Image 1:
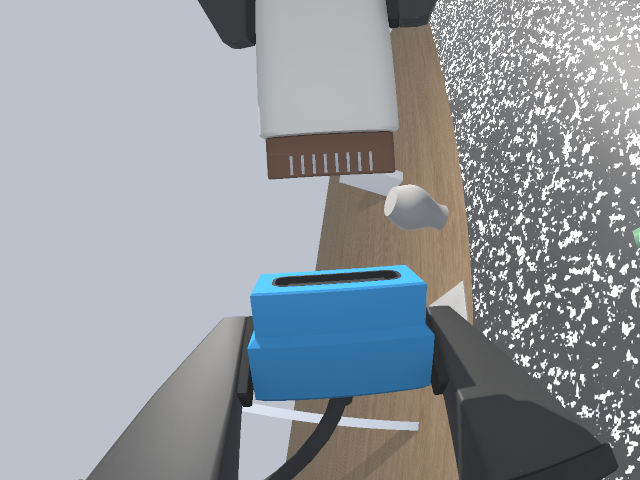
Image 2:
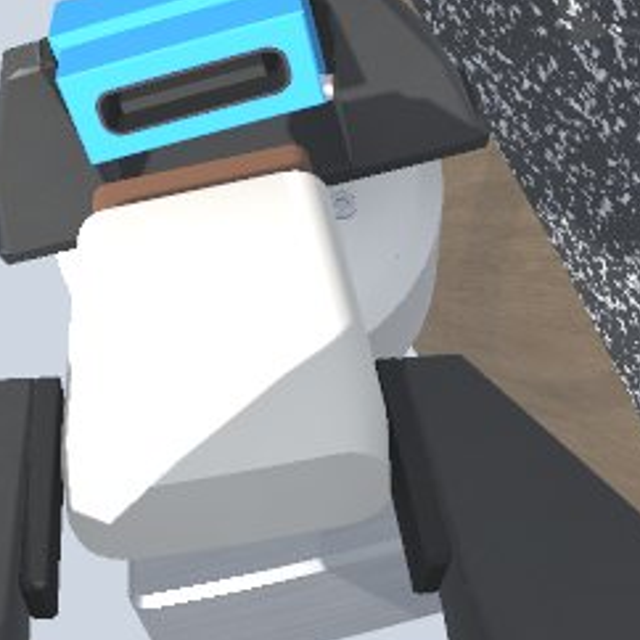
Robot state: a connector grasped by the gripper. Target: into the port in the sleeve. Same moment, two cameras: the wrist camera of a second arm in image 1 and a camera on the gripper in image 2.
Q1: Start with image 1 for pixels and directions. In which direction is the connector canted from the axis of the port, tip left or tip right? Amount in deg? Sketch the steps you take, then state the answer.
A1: Tip at [331, 175]
30 mm back along its center line: [322, 31]
If it were straight, that would be at [322, 30]
The difference has a component of 0.4 px left
At about 4.98 px/mm, that's 0.4 / 4.98 = 0.1 mm
Its back end leans asin(0.1 / 30) = 0° that way
Answer: 0°

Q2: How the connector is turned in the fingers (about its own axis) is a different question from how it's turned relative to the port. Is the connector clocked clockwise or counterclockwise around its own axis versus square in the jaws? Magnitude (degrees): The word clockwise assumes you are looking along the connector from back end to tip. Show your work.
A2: Across its tip, its midline runs from [268, 179] to [394, 172]
Square in the fingers, that would run from [272, 179] to [395, 172]
So it's rolled about 12° counterclockwise
Answer: counterclockwise, 12°

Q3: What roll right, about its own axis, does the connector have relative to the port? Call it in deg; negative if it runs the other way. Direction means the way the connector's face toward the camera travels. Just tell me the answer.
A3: -3

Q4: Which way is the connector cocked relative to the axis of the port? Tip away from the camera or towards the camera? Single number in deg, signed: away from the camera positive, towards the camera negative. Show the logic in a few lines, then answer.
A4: Tip at [331, 175]
30 mm back along its center line: [322, 31]
If it were straight, that would be at [322, 30]
The difference has a component of 0.4 px away from the camera
At about 1.98 px/mm, that's 0.4 / 1.98 = 0.2 mm
Its back end leans asin(0.2 / 30) = 0° that way
Answer: 0
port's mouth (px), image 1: [336, 278]
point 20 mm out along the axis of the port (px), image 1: [331, 177]
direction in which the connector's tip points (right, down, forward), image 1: [0.06, 0.98, 0.16]
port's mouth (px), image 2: [193, 92]
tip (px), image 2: [201, 183]
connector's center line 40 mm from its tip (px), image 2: [226, 478]
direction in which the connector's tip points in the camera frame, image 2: [-0.04, -0.58, 0.81]
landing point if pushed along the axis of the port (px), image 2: [193, 92]
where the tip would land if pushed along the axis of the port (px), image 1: [336, 278]

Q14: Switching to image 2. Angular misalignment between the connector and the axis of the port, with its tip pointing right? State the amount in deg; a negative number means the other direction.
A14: 0

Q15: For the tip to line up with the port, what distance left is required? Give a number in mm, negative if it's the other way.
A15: 0.0
